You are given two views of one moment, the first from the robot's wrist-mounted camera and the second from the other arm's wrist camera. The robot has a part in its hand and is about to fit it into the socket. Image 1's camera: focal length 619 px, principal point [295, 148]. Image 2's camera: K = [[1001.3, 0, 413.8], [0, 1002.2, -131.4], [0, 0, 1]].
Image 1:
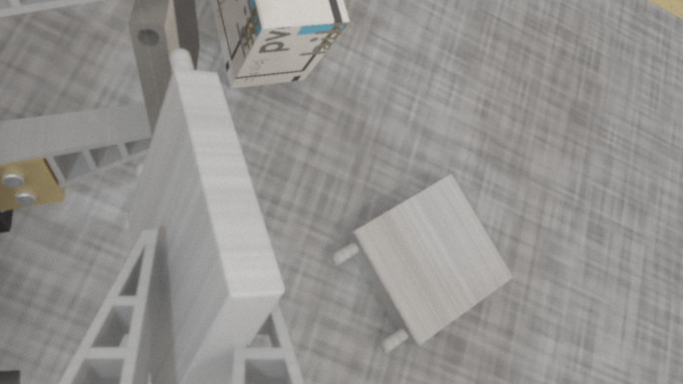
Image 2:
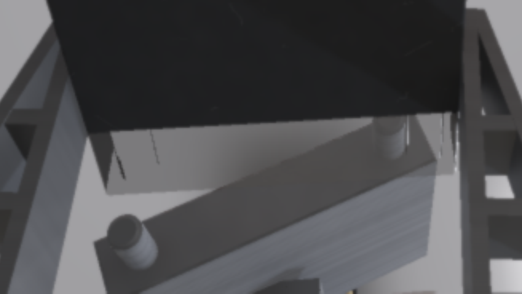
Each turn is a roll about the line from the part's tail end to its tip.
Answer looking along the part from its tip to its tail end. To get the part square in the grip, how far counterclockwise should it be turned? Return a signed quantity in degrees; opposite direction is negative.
-20
